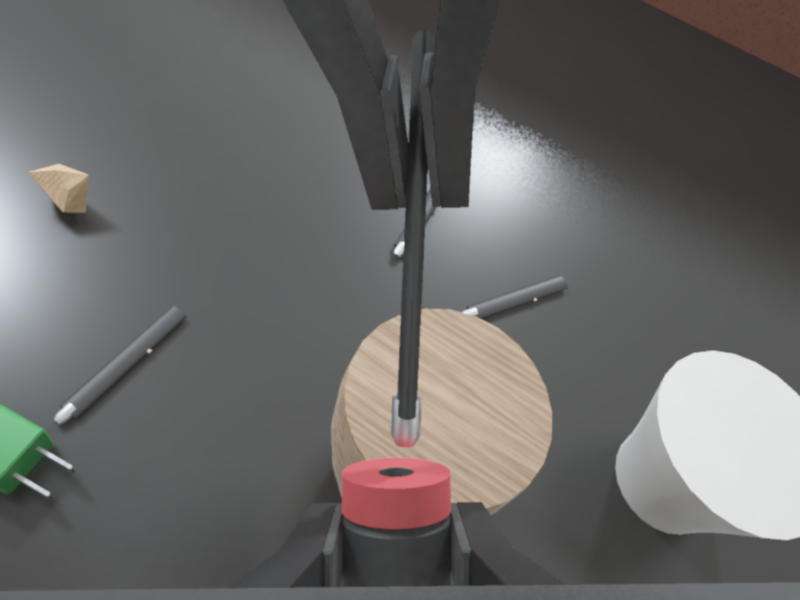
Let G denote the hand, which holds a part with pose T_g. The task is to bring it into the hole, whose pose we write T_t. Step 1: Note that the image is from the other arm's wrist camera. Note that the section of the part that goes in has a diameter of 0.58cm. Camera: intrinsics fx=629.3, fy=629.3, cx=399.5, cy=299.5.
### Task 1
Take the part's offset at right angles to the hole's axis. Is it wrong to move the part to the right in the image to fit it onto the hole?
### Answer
Yes
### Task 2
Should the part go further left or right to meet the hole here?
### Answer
left
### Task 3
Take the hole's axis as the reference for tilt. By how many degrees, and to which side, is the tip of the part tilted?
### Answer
2.9° to the left
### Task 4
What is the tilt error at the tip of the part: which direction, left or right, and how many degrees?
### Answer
Left, 2.9°
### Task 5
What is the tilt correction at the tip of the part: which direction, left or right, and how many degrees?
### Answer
Right, 2.9°
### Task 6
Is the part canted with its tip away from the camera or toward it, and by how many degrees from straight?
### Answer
Tip away from the camera, 3.0°
